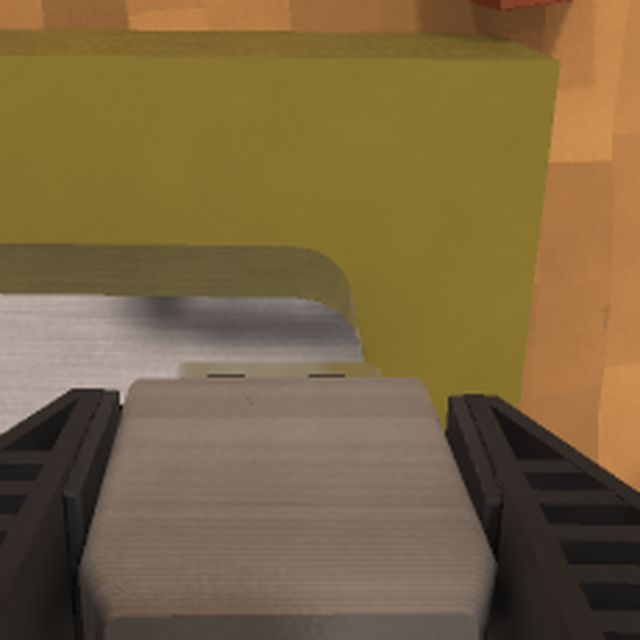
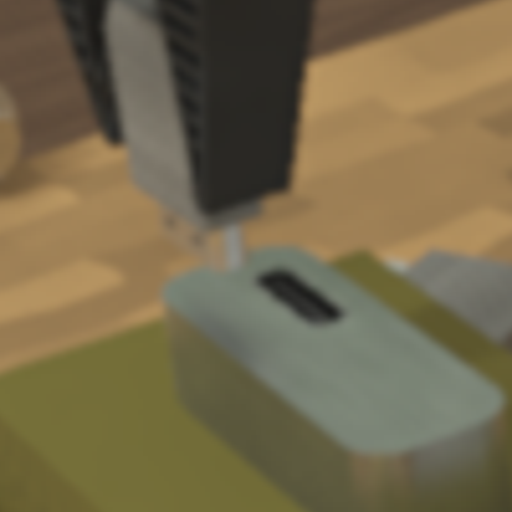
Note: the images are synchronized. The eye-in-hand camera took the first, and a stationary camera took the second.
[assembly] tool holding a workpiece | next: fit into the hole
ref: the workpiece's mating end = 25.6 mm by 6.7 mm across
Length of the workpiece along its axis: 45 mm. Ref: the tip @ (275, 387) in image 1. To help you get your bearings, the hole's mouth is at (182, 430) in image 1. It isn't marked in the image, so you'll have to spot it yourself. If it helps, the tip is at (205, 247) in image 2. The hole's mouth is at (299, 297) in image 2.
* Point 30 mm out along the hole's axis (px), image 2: (278, 141)

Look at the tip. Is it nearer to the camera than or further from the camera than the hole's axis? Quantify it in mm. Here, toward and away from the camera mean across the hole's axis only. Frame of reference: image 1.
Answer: 12.4 mm nearer
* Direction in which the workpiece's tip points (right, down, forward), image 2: [0.07, 0.93, 0.35]
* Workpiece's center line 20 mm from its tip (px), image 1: (280, 478)
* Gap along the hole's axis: 8.9 mm
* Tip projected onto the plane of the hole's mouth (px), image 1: (276, 355)

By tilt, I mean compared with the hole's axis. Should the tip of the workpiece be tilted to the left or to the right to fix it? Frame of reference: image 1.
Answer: The tip should be tilted to the right.
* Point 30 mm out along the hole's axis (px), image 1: (150, 576)

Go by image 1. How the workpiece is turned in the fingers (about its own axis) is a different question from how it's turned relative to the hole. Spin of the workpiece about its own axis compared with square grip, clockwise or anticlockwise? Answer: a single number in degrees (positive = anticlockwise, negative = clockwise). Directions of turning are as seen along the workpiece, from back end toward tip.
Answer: 0.0
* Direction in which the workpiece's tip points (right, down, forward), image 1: [-0.02, -0.37, 0.93]
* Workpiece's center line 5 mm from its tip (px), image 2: (201, 221)
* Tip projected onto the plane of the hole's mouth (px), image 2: (212, 292)

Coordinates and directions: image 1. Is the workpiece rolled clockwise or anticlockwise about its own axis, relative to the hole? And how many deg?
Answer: 0.0°
